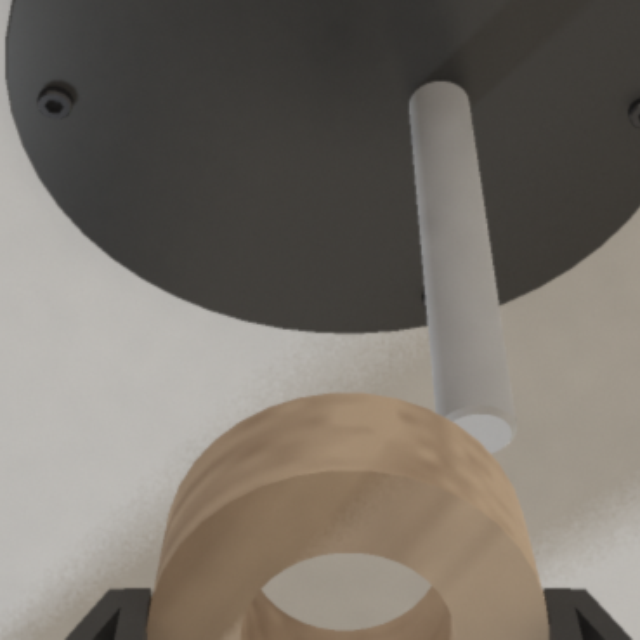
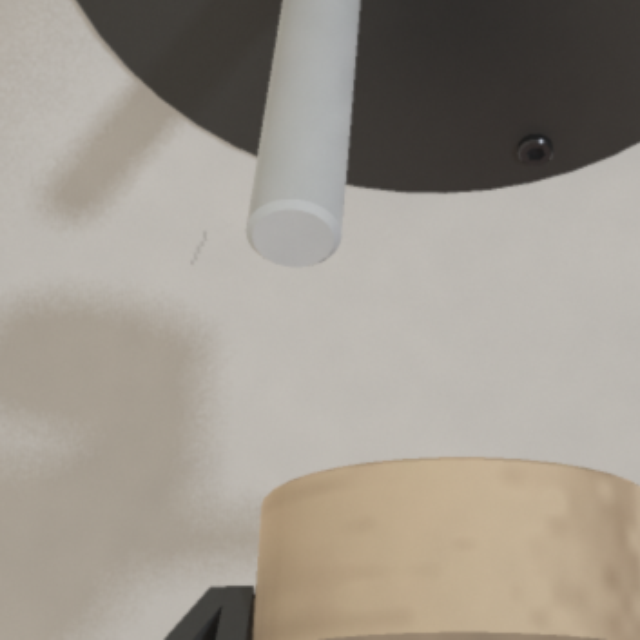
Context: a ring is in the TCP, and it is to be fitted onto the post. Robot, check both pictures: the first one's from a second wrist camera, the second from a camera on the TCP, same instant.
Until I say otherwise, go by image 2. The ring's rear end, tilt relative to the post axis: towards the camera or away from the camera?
Away
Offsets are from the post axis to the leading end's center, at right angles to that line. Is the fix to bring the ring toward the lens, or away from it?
Toward the lens, 10.7 mm.
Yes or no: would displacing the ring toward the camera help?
Yes
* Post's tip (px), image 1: [477, 435]
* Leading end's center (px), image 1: [345, 550]
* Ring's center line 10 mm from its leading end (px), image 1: [347, 620]
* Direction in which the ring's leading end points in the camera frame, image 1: [0.00, -0.32, 0.95]
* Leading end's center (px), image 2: [457, 507]
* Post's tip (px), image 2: [293, 239]
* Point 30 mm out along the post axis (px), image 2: [261, 503]
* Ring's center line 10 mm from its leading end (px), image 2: [458, 625]
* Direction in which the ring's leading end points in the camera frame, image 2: [0.00, -0.87, 0.49]
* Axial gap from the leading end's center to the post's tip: 22.6 mm
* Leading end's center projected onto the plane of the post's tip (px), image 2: [454, 319]
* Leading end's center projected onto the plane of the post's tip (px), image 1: [342, 370]
